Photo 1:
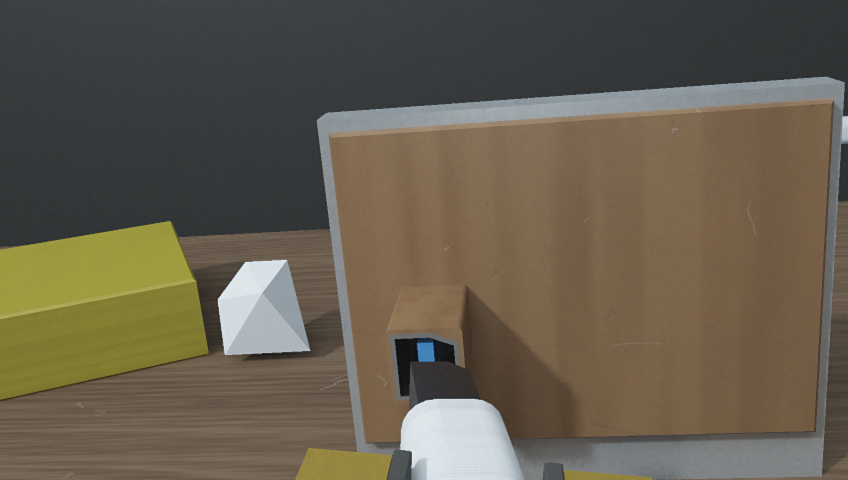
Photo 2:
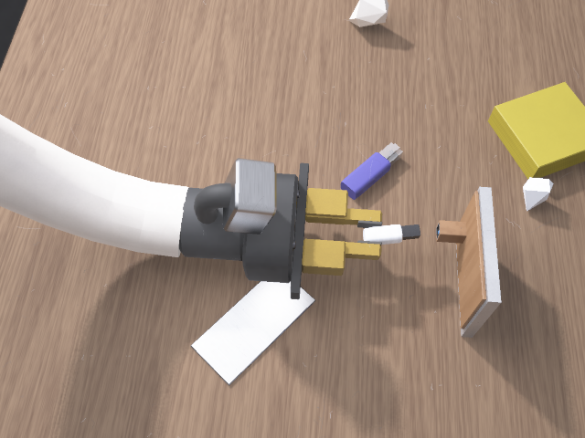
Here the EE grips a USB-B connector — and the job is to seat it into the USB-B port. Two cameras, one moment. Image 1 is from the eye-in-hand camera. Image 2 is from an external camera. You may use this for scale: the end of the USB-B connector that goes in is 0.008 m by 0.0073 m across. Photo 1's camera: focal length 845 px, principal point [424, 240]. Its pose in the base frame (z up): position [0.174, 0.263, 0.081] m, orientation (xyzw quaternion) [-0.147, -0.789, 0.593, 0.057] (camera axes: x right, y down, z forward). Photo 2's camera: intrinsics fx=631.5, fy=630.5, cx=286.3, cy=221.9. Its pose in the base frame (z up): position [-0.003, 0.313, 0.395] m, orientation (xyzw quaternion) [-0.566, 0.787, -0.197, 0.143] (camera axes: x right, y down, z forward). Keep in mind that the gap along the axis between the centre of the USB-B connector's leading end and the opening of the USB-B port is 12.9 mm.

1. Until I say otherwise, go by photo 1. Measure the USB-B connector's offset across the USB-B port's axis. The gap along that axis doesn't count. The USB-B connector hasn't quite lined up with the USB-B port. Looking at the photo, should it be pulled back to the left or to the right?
It should be pulled back to the left.

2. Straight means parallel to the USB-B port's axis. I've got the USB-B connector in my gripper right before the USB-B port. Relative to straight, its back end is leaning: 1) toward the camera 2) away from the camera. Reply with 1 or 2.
1

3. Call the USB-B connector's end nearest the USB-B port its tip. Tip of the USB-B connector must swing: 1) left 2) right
2

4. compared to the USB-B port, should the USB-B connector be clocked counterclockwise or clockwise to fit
counterclockwise

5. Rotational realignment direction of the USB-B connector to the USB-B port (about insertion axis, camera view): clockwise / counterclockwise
counterclockwise

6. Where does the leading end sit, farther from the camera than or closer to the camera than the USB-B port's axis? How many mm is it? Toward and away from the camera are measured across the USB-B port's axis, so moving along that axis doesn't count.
3.6 mm closer

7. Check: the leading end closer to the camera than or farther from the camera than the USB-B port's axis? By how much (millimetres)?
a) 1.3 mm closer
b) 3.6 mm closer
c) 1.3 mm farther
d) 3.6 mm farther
b

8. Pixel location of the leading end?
[439, 390]

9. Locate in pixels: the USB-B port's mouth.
[426, 366]

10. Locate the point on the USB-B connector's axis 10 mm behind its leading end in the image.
[449, 431]

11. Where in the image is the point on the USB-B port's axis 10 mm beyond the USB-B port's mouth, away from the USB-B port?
[419, 401]

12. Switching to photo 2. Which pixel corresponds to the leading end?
[418, 231]

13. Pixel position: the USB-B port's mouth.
[437, 231]

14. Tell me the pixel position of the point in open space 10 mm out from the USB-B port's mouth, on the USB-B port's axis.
[422, 229]

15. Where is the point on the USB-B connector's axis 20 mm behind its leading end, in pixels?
[388, 234]

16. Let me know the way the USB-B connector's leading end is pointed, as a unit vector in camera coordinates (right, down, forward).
[0.99, -0.10, 0.05]

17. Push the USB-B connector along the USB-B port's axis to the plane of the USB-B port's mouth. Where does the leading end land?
[439, 233]

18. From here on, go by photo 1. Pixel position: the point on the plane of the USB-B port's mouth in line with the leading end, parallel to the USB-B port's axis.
[446, 346]

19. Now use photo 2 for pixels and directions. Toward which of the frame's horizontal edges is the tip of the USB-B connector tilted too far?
Toward the top edge

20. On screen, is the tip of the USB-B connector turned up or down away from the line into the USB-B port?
up
